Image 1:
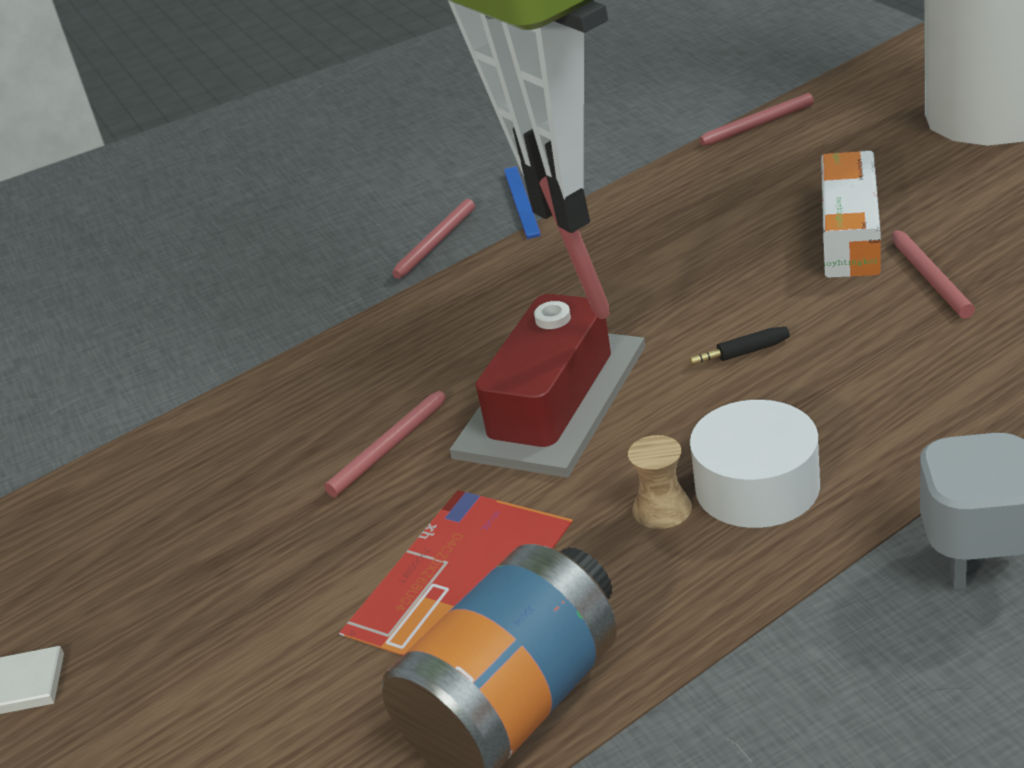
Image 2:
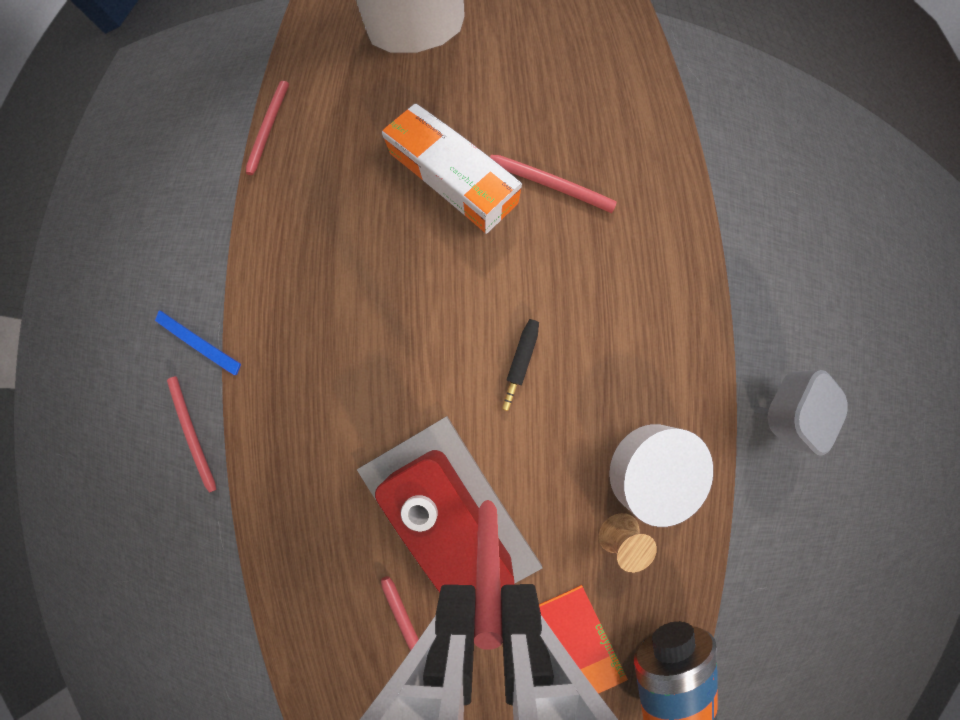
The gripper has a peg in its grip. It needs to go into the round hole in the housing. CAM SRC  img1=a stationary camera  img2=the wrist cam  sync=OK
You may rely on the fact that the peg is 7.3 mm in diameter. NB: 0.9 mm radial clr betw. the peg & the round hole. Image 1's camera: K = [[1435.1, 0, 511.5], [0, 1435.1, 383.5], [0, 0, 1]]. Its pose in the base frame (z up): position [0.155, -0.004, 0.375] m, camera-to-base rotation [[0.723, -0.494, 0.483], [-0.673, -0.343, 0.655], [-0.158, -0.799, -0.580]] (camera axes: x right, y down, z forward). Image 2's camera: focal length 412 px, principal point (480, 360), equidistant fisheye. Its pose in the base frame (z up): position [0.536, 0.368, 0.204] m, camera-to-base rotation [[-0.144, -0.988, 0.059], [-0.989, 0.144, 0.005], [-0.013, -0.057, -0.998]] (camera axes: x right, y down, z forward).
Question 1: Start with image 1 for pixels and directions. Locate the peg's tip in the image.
(603, 314)
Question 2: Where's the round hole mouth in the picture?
(551, 310)
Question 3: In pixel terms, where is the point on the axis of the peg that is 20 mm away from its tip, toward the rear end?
(589, 280)
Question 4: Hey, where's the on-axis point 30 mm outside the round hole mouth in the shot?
(541, 251)
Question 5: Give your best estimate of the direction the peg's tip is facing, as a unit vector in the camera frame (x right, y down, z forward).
[0.33, 0.68, 0.65]
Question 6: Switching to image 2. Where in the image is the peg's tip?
(487, 505)
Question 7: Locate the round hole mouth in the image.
(418, 515)
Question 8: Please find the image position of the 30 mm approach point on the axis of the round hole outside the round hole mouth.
(405, 540)
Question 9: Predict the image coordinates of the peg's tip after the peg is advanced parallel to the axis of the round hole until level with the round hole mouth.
(487, 500)
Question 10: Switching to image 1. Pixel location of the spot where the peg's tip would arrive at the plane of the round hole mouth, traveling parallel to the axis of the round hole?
(605, 329)
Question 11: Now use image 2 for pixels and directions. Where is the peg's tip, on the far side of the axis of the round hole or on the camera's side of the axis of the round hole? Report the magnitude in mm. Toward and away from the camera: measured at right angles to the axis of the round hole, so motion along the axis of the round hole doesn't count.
14.4 mm to the camera's side
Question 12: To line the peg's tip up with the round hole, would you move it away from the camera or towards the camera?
away
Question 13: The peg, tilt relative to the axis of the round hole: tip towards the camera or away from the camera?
towards
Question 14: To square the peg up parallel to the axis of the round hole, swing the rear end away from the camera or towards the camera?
towards
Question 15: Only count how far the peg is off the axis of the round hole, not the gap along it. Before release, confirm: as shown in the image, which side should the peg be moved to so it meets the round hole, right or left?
Left
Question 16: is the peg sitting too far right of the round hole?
yes
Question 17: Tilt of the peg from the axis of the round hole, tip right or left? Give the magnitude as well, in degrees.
3° left
